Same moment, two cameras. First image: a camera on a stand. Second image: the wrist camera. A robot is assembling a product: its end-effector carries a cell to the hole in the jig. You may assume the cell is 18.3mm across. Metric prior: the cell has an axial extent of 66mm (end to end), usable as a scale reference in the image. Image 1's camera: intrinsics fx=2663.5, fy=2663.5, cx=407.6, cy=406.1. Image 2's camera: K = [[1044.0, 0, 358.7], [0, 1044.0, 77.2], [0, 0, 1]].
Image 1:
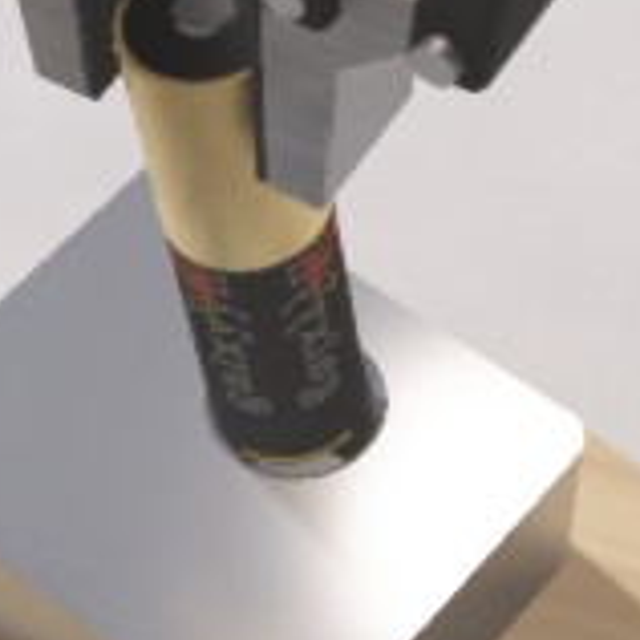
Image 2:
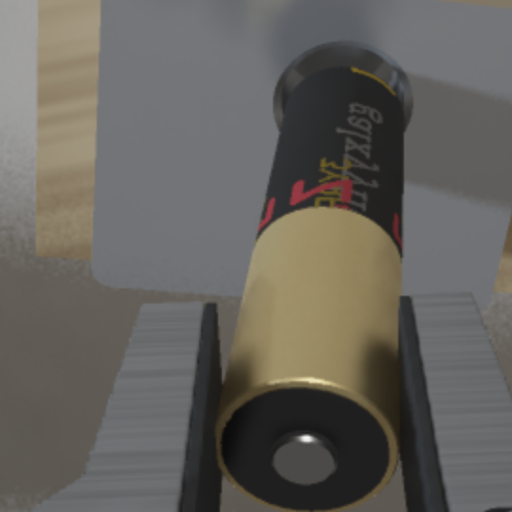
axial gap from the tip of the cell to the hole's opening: 2.0 mm
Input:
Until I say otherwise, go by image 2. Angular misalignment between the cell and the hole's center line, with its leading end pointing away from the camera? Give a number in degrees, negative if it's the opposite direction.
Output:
-1
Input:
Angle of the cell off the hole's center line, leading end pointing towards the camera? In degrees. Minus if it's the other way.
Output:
1
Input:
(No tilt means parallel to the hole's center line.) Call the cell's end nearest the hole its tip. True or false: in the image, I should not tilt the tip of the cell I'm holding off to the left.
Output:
False
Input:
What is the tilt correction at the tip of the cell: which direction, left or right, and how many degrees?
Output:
Left, 6°
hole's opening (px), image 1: [296, 401]
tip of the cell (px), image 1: [290, 400]
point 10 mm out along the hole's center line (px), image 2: [346, 136]
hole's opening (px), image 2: [343, 105]
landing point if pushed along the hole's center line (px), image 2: [343, 113]
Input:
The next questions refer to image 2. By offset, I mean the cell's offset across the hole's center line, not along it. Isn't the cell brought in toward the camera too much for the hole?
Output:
No
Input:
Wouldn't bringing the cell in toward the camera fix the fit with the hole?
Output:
Yes
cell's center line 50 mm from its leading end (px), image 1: [227, 118]
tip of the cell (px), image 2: [344, 119]
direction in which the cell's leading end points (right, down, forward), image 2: [0.05, -0.46, 0.89]
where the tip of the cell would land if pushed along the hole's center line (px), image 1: [290, 409]
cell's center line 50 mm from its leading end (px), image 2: [317, 345]
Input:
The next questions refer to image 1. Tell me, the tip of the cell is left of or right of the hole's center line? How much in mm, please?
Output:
left, 0.7 mm
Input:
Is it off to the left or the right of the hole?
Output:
left
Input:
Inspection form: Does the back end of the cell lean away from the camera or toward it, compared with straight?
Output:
The back end leans 2° away from the camera.
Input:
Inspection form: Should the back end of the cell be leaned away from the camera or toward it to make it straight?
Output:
The back end should be leaned 2° toward the camera.
